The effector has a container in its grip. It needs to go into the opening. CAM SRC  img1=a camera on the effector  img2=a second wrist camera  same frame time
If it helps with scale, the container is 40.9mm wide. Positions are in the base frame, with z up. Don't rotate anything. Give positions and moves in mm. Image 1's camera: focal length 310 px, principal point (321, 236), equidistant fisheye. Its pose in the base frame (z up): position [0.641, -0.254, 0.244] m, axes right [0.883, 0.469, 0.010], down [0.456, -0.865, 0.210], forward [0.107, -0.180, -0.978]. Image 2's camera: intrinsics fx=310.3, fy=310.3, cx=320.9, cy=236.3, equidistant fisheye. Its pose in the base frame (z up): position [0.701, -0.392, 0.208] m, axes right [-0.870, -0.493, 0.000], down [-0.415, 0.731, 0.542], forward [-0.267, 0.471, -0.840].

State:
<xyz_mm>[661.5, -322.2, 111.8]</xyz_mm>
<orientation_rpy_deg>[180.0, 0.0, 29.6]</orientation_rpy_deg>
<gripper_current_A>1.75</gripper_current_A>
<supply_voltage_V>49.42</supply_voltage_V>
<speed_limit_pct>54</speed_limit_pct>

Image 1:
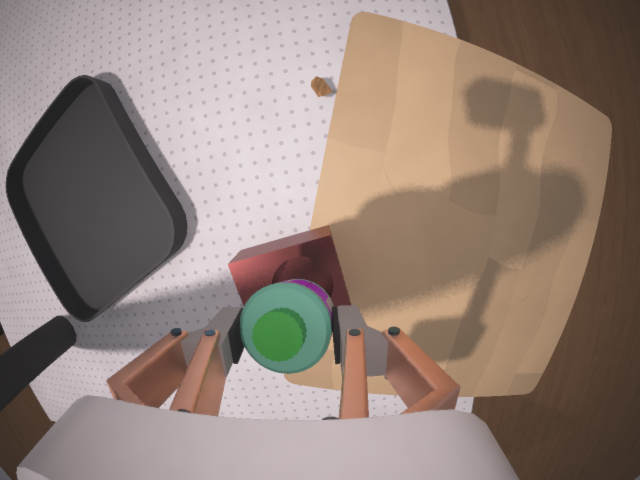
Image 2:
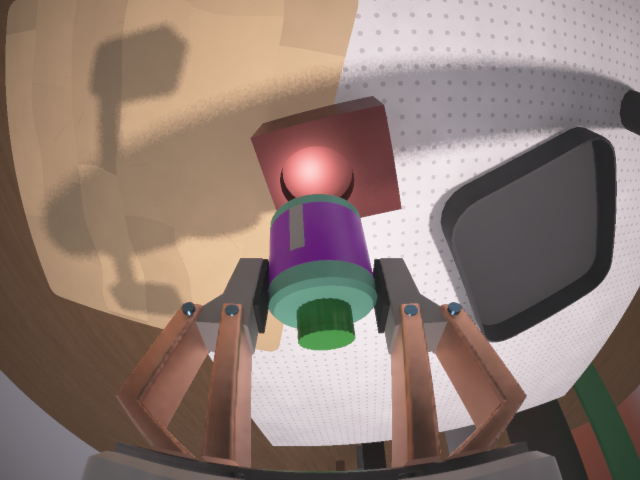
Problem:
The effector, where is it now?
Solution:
[661.5, -322.2, 111.8]
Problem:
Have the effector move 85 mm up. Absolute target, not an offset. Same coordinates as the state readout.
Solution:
[661.5, -322.2, 196.8]
